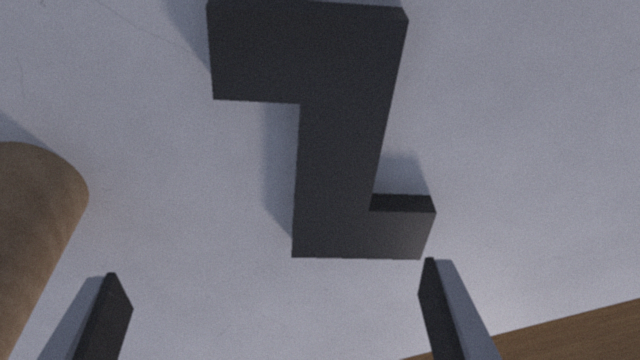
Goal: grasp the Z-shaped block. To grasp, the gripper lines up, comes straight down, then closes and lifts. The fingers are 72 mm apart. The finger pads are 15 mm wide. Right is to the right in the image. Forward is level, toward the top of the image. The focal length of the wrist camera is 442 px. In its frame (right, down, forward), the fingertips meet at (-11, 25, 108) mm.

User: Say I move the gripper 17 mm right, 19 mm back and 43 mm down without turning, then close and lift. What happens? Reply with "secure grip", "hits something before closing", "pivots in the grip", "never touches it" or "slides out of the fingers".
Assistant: never touches it
